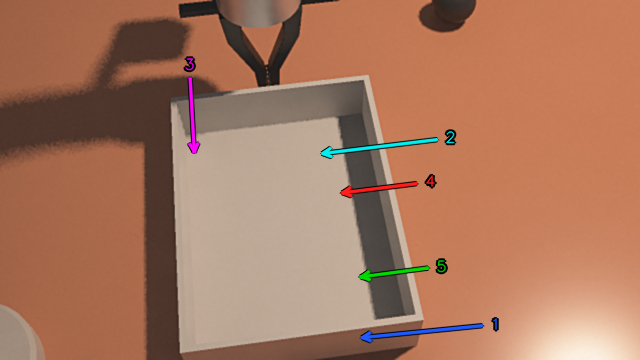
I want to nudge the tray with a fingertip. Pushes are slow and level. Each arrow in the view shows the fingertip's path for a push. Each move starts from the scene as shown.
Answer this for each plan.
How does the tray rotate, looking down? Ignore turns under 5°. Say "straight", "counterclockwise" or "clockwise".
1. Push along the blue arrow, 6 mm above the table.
clockwise
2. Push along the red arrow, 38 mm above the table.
straight
